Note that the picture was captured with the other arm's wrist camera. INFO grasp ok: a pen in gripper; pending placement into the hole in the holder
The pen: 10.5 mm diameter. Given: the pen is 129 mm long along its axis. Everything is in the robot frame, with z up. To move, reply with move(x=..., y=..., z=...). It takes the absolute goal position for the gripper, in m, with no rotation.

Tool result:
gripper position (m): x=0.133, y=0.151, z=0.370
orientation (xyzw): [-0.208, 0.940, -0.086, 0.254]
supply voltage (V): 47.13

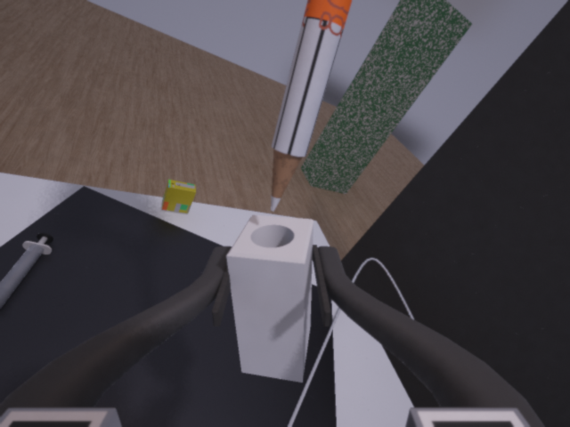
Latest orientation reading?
[-0.208, 0.940, -0.086, 0.254]
